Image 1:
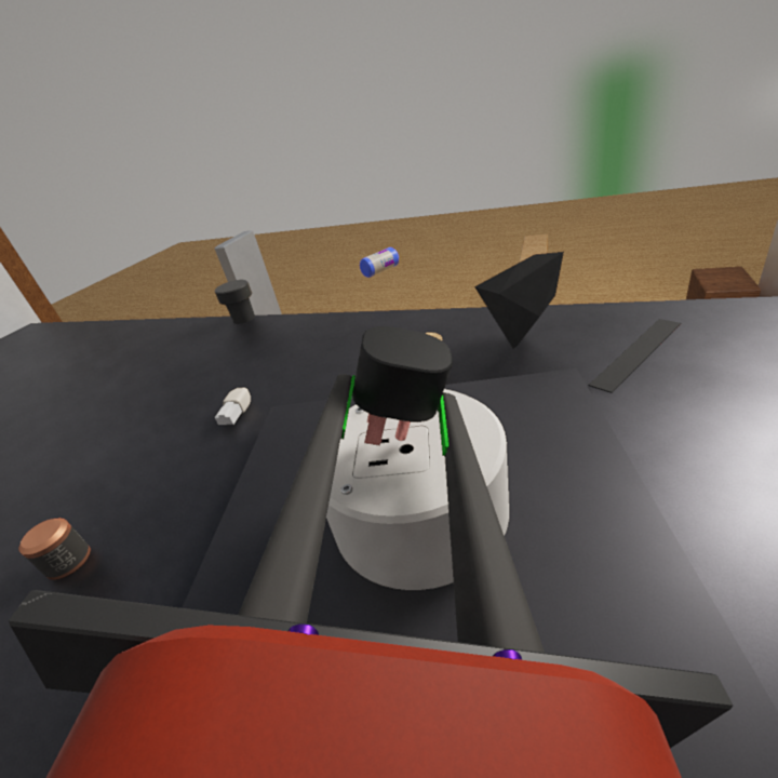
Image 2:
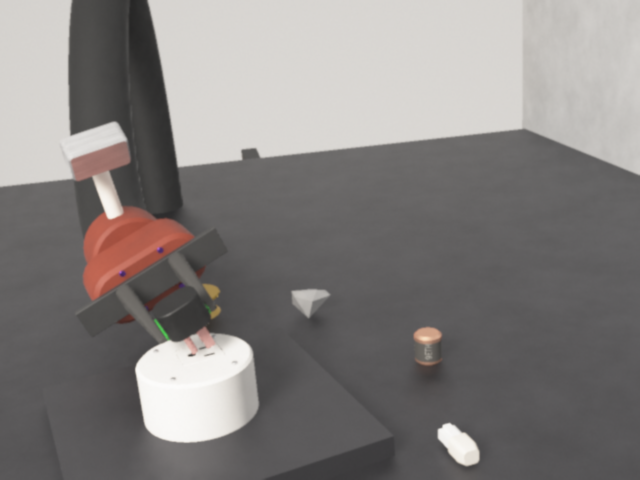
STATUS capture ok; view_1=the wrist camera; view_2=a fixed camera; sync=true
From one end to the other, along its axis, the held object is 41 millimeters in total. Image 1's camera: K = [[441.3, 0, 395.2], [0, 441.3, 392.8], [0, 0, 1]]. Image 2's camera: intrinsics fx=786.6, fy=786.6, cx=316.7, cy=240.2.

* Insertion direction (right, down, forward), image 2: [0.08, 0.95, 0.31]
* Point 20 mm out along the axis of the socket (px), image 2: (196, 326)
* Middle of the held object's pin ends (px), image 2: (202, 347)
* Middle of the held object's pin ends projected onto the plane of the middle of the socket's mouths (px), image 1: (388, 445)

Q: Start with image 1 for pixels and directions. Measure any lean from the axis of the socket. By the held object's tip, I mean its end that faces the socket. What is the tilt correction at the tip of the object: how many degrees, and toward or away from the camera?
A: 4° toward the camera
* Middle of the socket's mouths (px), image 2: (199, 352)
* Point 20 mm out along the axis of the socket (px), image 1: (382, 410)
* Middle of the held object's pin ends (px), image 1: (385, 435)
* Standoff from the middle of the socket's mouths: 5 mm
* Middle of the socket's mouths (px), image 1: (391, 450)

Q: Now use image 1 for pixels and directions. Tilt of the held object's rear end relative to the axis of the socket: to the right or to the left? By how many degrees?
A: 21 degrees right

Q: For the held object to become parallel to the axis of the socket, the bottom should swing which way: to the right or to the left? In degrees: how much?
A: 21 degrees right

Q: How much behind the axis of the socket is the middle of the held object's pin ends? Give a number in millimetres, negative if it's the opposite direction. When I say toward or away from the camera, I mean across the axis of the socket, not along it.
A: 4

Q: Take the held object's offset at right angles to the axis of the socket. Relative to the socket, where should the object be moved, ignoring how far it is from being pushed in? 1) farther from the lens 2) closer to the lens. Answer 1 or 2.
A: 2
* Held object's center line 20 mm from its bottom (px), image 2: (188, 325)
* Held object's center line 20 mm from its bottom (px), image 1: (395, 395)
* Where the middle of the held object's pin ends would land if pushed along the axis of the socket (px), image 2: (203, 354)

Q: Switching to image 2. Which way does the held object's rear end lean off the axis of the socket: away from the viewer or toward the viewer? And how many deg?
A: 5 degrees toward

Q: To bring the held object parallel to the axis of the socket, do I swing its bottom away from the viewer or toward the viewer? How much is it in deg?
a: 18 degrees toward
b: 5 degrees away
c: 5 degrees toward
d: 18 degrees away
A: c

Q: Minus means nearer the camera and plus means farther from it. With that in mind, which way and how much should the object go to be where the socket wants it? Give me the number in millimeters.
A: +3 mm

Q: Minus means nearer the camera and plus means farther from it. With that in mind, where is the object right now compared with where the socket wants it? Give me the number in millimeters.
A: -3 mm
